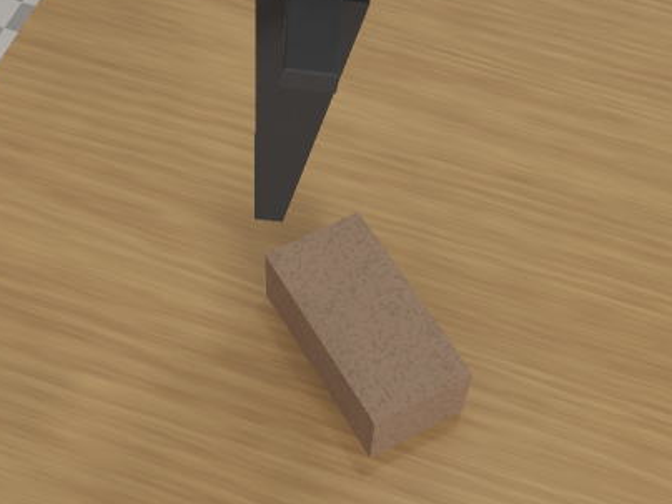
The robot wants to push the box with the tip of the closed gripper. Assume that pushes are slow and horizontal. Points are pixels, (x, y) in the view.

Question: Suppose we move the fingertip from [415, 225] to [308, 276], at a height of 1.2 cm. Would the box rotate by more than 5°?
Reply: Yes.
